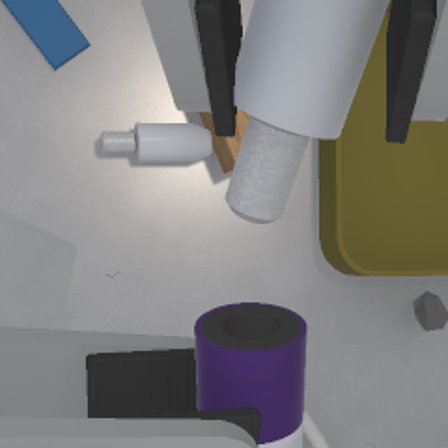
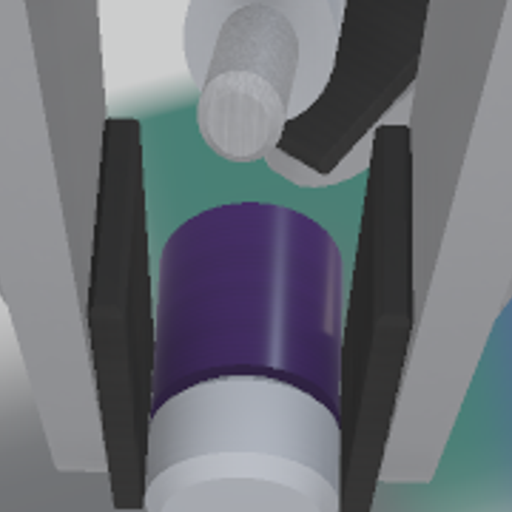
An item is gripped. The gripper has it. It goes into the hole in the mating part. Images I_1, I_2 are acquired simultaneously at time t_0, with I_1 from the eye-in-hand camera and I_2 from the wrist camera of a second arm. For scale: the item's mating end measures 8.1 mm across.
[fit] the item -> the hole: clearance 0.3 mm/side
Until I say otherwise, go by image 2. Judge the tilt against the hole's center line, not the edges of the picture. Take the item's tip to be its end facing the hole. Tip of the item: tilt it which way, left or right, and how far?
7° to the right
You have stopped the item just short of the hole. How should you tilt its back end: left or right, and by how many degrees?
Left, 7°
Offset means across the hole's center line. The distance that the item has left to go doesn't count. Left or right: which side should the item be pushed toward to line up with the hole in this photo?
right
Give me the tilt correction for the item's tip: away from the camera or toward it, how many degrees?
Away from the camera, 16°
